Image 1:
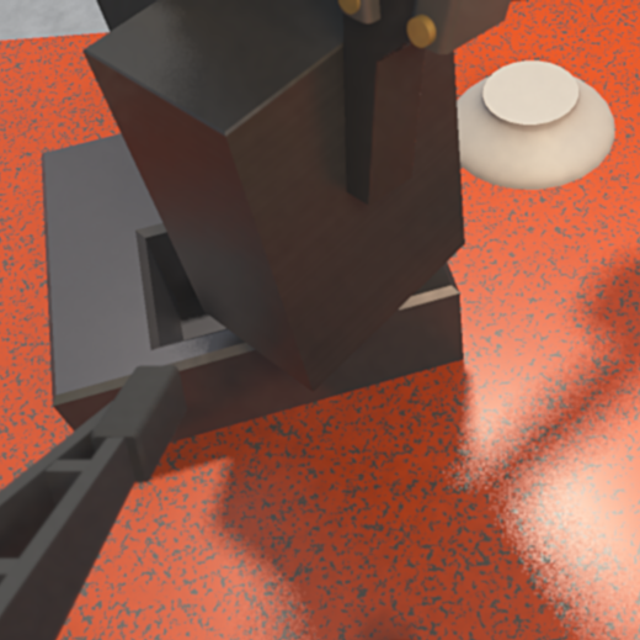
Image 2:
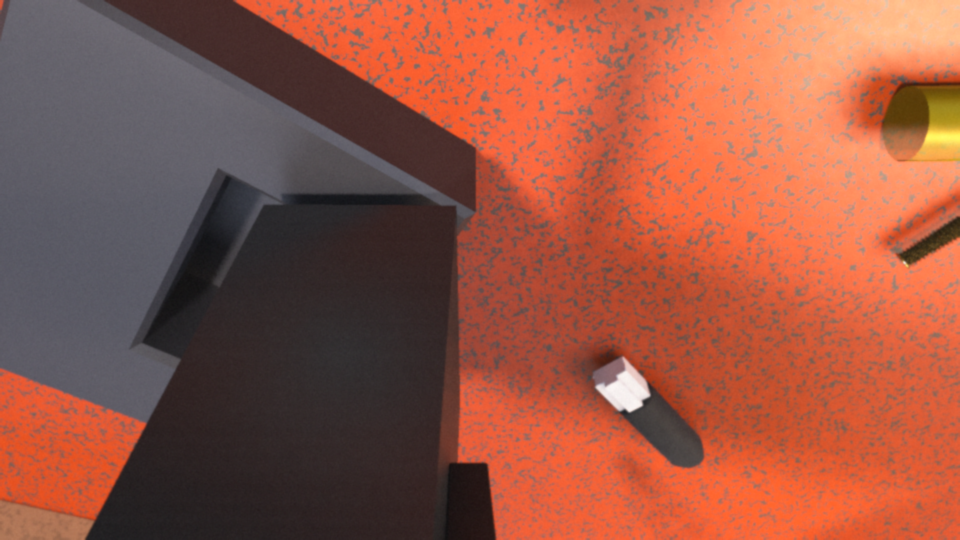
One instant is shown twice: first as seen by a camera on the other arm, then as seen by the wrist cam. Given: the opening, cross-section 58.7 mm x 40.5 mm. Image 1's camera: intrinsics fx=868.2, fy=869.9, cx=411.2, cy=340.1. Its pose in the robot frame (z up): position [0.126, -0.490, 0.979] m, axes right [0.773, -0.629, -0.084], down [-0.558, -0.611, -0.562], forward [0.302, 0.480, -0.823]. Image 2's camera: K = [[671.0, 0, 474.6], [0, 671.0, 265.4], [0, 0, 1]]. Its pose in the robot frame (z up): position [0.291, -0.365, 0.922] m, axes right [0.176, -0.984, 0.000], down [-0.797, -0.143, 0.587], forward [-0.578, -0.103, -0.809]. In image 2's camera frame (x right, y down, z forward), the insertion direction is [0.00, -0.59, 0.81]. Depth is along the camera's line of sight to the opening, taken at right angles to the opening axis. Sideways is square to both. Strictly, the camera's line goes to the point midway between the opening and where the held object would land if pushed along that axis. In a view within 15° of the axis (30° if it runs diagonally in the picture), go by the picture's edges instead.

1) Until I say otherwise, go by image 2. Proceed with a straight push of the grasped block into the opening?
No. Turn the grasped block 34 degrees clockwise, as seen from its rear end. Move the grasped block 25.7 mm left and 15.1 mm to the far side. Then guide it straight in.
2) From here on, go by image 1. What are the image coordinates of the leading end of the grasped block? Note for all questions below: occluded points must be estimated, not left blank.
[336, 278]
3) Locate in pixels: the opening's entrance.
[252, 257]
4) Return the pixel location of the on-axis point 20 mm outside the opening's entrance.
[234, 208]
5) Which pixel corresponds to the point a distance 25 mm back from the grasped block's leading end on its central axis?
[320, 212]
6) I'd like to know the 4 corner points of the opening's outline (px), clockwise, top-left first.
[142, 233], [338, 181], [371, 284], [157, 342]
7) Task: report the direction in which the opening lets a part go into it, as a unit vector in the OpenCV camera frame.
[0.08, 0.56, 0.82]
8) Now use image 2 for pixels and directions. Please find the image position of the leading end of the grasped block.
[372, 312]
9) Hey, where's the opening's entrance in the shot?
[258, 308]
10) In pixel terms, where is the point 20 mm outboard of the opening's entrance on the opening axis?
[234, 366]
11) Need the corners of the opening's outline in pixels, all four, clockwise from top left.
[223, 179], [389, 264], [284, 408], [138, 348]
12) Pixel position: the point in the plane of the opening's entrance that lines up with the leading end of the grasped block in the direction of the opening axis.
[376, 292]
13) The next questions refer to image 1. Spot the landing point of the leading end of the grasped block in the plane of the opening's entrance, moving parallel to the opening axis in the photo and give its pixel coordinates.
[341, 296]
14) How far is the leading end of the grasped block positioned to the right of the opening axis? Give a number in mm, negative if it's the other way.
19.8
